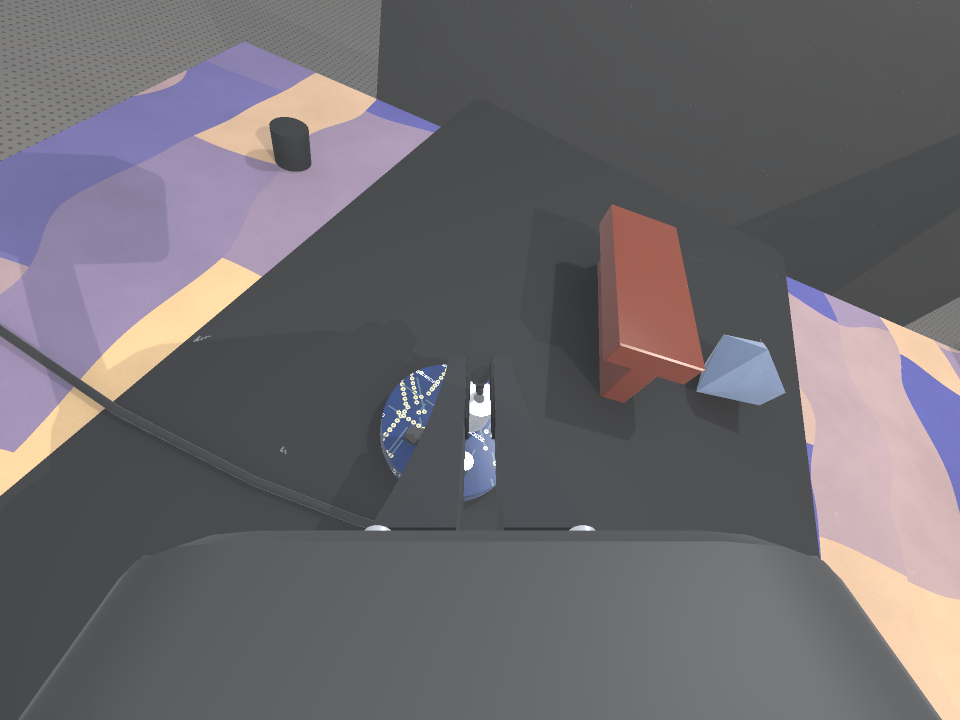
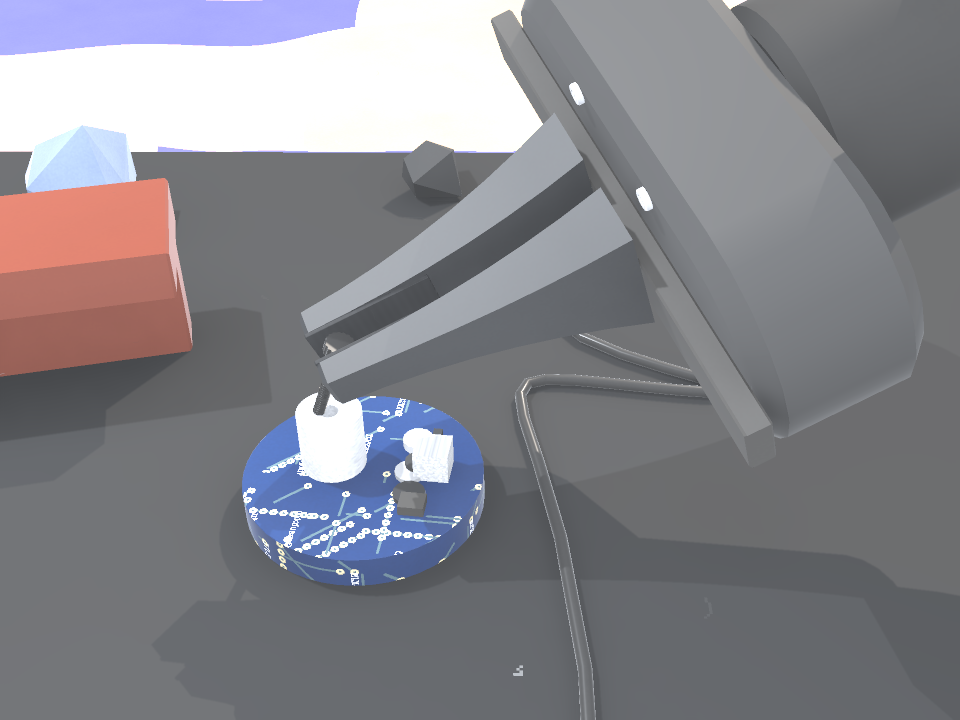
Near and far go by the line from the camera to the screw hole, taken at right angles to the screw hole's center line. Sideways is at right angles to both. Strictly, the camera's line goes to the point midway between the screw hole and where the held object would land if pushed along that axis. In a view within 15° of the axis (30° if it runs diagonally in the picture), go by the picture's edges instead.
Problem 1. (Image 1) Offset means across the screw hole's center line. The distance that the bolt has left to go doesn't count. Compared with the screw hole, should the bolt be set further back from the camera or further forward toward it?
Further forward
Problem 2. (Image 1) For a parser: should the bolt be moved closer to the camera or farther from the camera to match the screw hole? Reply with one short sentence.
It should be moved closer to the camera.
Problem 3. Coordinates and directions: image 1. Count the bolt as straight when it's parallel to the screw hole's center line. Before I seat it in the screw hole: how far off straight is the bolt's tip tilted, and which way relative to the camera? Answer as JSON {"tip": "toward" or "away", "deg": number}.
{"tip": "away", "deg": 19}
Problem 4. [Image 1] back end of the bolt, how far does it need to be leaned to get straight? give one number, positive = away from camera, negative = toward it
+19°
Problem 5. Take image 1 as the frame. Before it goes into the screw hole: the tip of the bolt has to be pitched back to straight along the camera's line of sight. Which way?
Toward the lens
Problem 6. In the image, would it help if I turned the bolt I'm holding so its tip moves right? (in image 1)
No
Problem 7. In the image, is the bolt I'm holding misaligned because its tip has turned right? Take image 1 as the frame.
Yes
